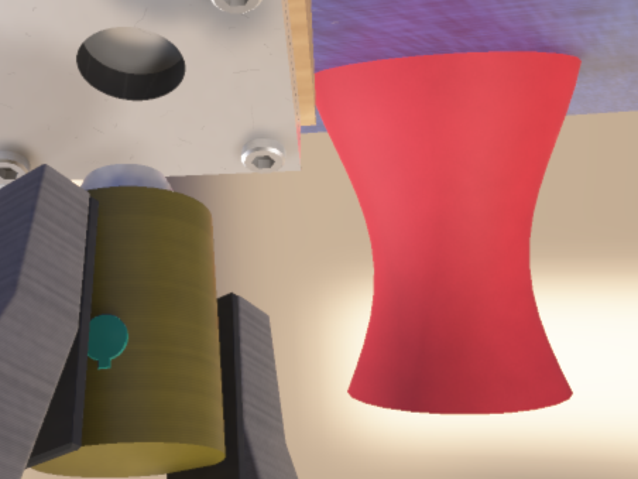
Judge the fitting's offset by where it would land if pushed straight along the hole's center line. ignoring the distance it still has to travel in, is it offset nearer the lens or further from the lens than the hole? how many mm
further from the lens, 1.6 mm
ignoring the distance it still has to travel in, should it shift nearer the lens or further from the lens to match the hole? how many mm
nearer the lens, 1.6 mm
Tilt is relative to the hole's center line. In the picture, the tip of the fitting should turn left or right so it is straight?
right
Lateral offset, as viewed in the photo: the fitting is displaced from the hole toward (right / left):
Right
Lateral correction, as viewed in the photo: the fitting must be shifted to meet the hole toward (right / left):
Left
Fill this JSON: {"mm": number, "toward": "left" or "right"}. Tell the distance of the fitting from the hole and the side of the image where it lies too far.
{"mm": 1.3, "toward": "right"}
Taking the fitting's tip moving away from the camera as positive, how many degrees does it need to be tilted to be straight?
9°
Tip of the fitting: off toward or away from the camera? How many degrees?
Toward, 9°
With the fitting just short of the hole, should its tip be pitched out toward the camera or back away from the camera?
Back away from the camera
